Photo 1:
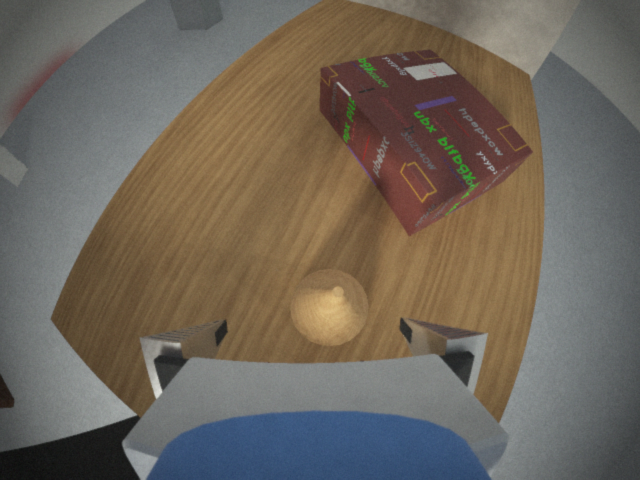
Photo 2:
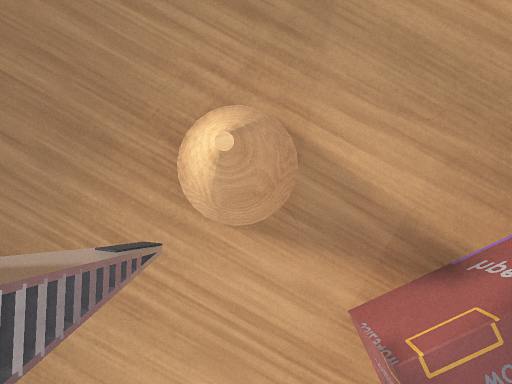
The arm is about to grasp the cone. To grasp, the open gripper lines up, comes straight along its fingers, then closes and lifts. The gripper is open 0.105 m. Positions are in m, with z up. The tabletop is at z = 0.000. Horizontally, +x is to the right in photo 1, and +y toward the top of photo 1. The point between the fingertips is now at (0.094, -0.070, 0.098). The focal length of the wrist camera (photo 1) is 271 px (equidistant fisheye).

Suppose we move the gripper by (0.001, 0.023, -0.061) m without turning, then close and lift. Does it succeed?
Yes.
